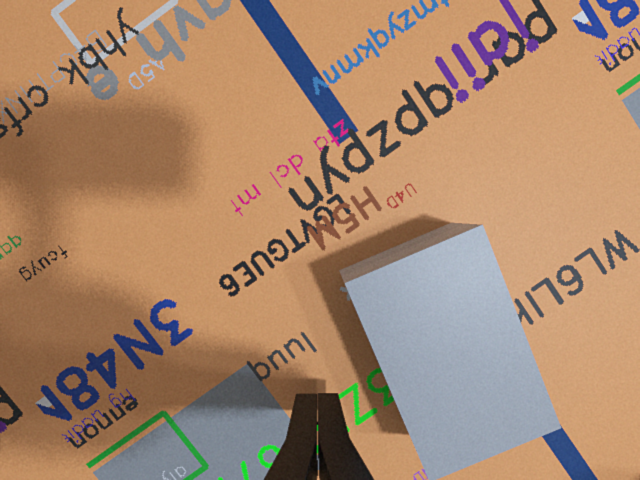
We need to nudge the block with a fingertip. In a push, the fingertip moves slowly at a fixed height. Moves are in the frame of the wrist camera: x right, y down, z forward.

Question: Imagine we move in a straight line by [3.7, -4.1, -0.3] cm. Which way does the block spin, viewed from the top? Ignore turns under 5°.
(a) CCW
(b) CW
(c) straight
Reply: b

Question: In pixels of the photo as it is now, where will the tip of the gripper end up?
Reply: [402, 317]

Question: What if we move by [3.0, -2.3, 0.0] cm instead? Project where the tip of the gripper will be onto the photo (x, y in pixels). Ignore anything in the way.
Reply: [384, 356]
